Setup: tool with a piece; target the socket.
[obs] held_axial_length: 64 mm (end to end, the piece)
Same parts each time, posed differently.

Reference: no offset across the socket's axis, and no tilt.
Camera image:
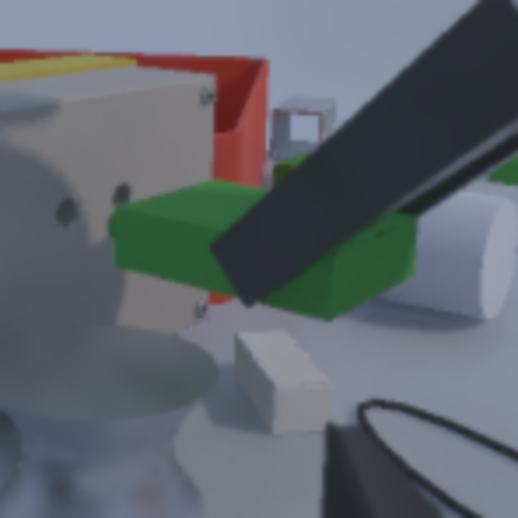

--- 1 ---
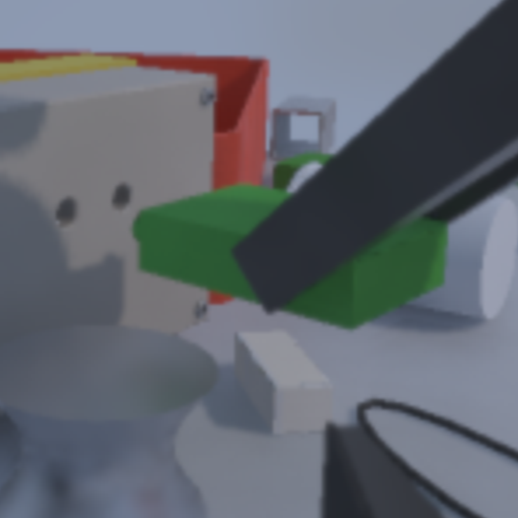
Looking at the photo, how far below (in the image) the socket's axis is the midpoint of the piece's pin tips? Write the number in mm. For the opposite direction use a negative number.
-0.6

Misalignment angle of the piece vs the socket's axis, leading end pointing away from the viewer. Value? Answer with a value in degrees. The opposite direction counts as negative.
3.1

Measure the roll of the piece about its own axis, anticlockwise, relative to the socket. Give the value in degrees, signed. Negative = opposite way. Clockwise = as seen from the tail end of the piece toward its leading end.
0.0

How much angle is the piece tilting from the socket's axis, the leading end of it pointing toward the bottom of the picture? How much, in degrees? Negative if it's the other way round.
-0.9

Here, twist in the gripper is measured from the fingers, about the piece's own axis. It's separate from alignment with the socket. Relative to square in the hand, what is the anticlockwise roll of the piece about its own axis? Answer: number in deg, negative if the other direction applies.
0.0

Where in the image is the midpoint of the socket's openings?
[96, 205]

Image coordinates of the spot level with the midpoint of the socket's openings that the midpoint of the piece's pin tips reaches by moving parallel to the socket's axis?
[101, 203]

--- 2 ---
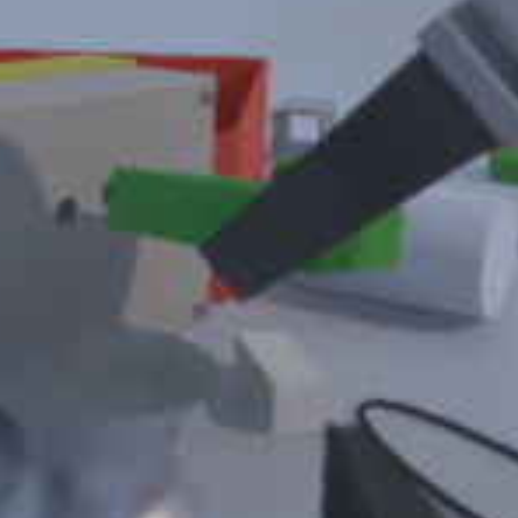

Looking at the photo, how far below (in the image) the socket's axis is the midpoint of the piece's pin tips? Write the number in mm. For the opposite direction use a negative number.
-5.0

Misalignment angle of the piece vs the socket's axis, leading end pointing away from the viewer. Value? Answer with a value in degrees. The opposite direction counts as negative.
0.0

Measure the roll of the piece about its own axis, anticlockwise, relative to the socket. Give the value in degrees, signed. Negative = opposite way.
-11.6

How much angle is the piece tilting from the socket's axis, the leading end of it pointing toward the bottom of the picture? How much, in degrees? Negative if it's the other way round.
0.0

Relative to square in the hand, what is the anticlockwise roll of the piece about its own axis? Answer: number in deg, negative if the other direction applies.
-26.6

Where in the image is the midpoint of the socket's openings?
[96, 205]

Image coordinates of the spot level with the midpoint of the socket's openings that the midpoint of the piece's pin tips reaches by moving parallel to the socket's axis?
[106, 187]

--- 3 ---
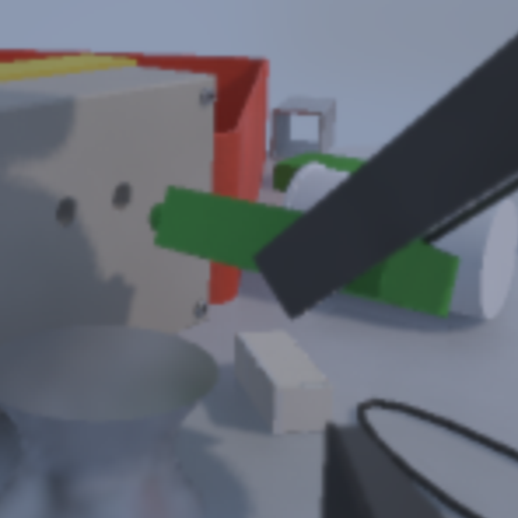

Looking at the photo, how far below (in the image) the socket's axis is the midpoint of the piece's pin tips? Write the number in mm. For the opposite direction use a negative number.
0.1

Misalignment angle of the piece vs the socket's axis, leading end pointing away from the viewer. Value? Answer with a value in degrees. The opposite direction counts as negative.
0.0

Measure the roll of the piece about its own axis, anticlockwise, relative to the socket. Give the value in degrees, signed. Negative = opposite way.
-21.5

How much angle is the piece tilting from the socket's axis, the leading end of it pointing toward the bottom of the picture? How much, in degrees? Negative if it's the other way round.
0.0

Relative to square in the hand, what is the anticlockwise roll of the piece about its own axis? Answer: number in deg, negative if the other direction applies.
-21.5

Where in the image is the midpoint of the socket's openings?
[96, 205]

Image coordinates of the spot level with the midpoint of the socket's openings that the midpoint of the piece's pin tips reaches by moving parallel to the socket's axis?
[109, 208]

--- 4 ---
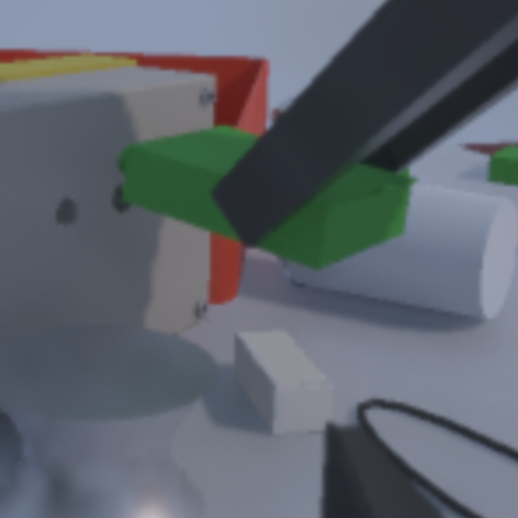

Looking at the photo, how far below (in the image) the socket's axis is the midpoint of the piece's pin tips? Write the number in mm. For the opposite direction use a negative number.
-15.9

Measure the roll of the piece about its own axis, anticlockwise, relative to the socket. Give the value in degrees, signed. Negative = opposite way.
0.0

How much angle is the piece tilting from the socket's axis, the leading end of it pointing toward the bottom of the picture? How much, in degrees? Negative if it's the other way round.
-6.2

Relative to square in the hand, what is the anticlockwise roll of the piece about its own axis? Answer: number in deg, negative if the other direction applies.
0.1

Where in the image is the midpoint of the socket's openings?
[96, 205]

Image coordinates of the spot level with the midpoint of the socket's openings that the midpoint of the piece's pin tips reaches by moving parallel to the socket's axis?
[132, 150]

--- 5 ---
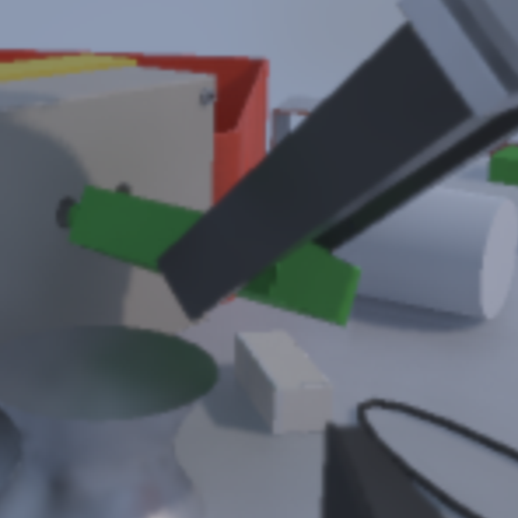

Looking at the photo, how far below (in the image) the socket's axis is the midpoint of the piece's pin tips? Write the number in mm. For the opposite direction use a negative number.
4.9

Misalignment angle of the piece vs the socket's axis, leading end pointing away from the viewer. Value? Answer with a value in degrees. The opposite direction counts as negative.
-0.3

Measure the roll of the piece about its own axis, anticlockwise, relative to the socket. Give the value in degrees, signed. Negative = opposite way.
-25.4

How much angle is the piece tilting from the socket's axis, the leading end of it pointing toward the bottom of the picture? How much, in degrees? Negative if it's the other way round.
-1.1

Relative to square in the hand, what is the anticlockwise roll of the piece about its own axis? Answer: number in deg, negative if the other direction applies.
-25.4

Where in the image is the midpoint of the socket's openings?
[96, 205]

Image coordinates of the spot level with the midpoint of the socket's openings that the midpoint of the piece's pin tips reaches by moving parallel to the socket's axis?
[95, 224]

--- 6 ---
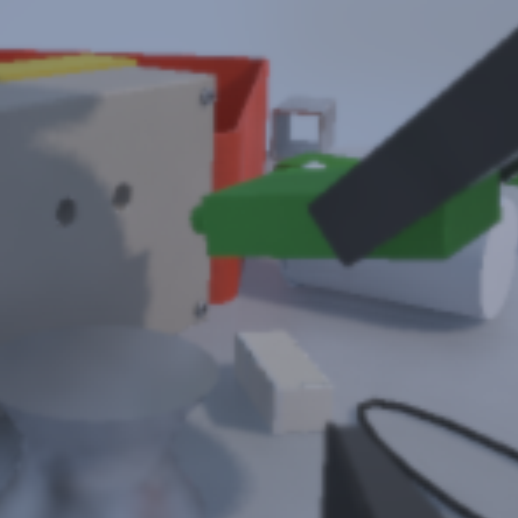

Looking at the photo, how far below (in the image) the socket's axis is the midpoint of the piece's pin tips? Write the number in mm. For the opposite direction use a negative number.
-5.0

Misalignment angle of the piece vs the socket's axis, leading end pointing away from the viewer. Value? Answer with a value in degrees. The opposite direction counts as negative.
-1.4

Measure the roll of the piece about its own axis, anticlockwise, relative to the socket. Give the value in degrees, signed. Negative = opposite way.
0.0

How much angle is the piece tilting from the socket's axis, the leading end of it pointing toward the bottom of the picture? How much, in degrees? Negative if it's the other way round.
10.5

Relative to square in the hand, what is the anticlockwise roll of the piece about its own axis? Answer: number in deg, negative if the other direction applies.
0.4

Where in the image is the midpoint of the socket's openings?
[96, 205]

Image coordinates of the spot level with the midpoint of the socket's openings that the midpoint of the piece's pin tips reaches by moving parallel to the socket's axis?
[127, 192]

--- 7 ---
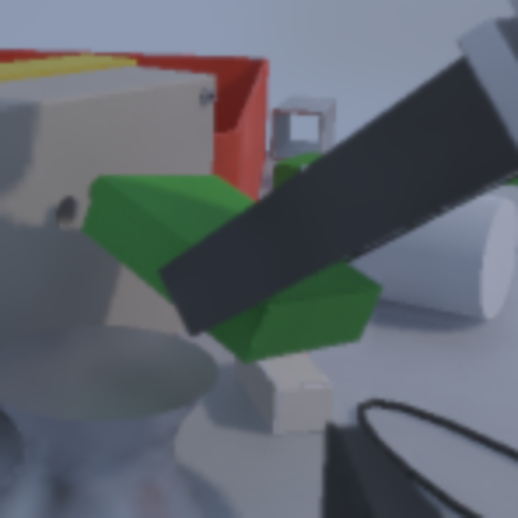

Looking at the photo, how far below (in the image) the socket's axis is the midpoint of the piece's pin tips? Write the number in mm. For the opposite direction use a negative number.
-6.4

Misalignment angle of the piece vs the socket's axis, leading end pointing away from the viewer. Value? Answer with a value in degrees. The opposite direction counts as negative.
5.1

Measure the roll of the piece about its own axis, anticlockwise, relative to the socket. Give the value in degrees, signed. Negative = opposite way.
-6.5

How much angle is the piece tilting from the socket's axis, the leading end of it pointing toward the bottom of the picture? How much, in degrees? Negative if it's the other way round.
-18.8

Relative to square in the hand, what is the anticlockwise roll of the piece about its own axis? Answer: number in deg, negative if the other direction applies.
-5.0

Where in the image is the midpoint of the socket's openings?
[96, 205]

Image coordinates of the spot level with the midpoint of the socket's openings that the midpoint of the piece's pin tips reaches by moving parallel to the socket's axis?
[94, 179]
